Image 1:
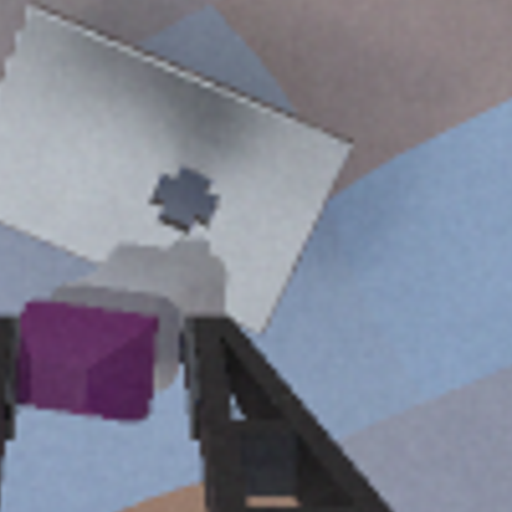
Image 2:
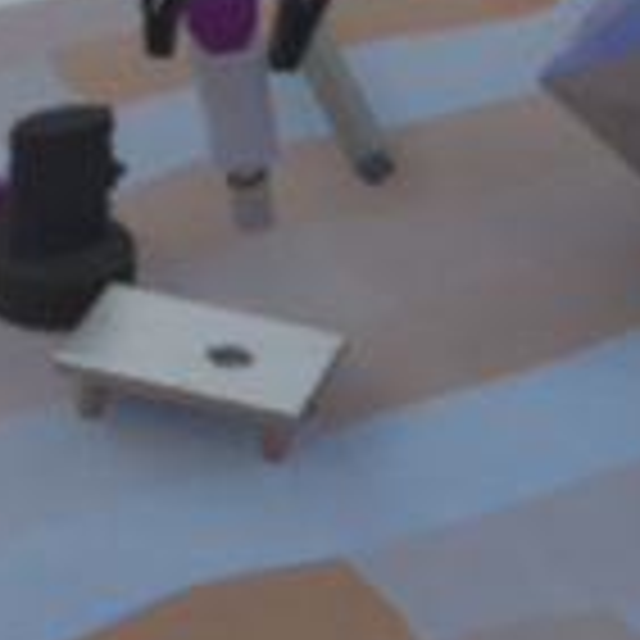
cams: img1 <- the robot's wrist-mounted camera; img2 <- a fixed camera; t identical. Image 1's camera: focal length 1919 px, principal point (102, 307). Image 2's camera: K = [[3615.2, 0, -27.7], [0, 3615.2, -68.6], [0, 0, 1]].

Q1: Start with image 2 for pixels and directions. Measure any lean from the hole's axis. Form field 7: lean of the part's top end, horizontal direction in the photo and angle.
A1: Left, 12°
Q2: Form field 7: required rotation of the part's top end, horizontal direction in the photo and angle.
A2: Right, 12°
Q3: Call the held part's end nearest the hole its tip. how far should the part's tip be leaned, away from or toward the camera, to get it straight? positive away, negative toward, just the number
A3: +4°
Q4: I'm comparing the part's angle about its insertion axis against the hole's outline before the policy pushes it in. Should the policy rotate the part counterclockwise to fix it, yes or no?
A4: No.
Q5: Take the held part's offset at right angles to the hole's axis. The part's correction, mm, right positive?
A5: -3 mm
